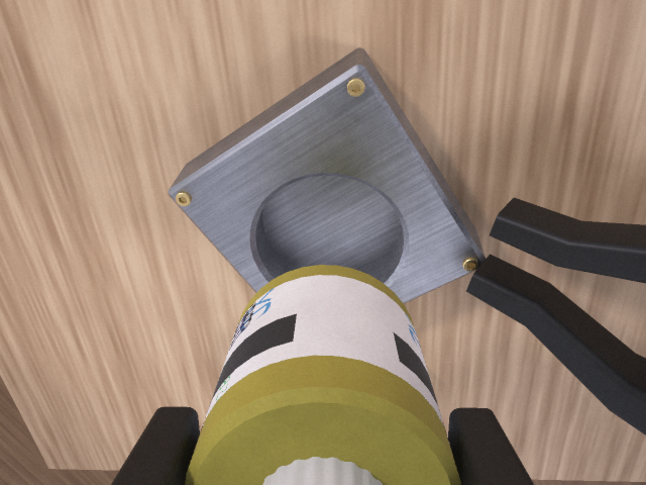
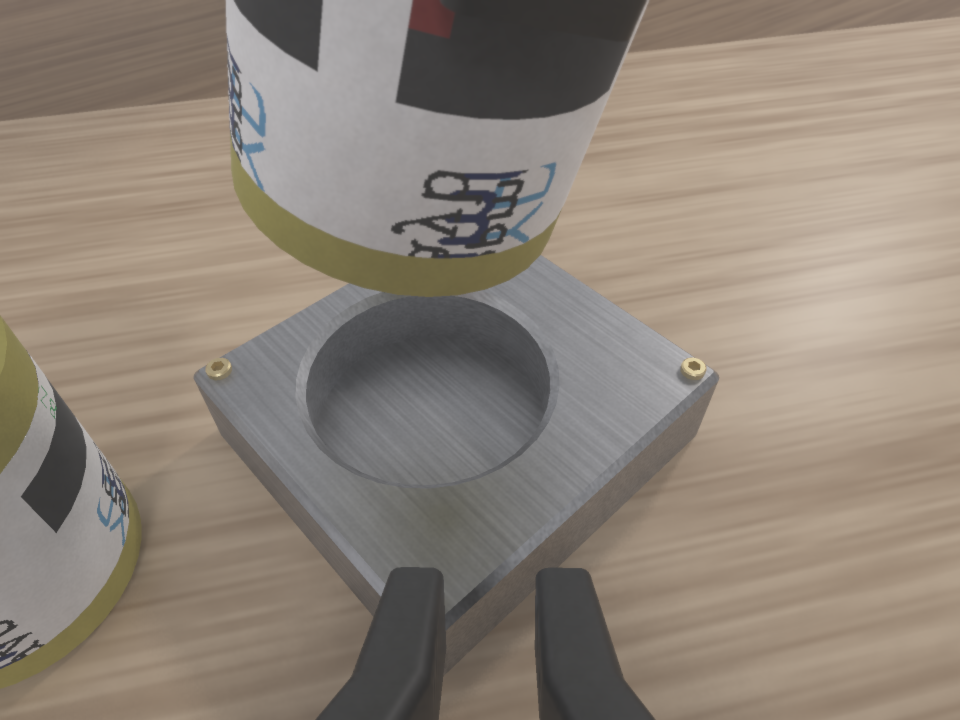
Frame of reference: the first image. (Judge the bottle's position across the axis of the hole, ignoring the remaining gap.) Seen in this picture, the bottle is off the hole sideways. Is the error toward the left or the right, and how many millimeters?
Toward the right, 2.4 mm
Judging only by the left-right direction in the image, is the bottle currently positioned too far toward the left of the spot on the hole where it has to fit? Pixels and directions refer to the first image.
No
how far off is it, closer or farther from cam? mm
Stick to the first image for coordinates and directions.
farther, 2.3 mm
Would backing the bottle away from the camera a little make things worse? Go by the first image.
Yes
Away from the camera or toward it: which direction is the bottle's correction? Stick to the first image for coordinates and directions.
Toward the camera.
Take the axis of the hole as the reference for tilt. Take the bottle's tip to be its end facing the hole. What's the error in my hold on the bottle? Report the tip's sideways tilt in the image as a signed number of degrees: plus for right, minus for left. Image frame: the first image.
-1.8°
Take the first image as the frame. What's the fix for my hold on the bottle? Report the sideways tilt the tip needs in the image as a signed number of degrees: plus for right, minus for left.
1.8°
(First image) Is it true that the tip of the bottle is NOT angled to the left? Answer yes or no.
no
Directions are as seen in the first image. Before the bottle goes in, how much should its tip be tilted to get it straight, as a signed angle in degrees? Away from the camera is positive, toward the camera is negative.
-13.7°
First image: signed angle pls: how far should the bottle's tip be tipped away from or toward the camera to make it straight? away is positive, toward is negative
-13.7°
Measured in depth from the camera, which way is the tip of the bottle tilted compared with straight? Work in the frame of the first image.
Away from the camera
